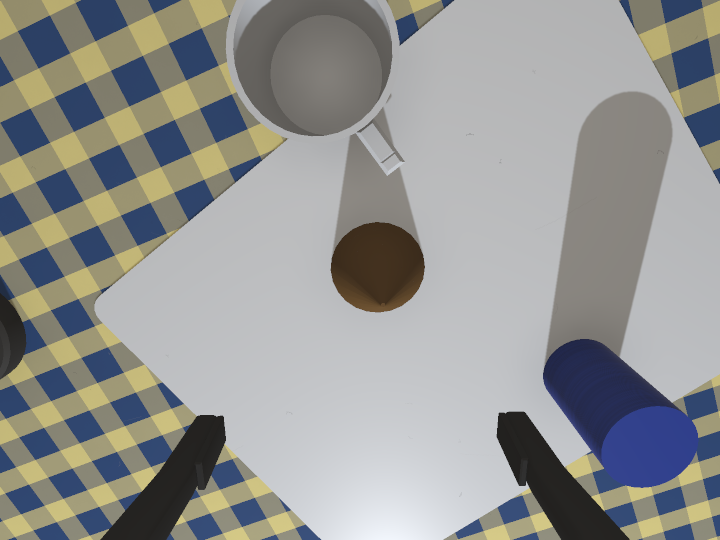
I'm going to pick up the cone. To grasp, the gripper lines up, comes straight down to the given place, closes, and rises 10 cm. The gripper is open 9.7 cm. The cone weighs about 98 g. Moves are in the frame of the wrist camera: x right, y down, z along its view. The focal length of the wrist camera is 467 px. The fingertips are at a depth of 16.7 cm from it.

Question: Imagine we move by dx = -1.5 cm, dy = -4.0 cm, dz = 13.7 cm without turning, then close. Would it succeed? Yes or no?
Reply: Yes

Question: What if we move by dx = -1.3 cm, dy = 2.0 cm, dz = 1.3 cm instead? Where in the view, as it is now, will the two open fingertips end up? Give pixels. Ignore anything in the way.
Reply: [200, 468] and [452, 465]

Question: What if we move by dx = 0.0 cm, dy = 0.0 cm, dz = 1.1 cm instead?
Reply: [233, 418] and [488, 415]

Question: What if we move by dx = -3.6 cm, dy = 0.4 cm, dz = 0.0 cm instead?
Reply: [123, 439] and [395, 436]

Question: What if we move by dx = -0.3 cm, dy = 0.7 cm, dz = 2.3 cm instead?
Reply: [233, 426] and [472, 424]
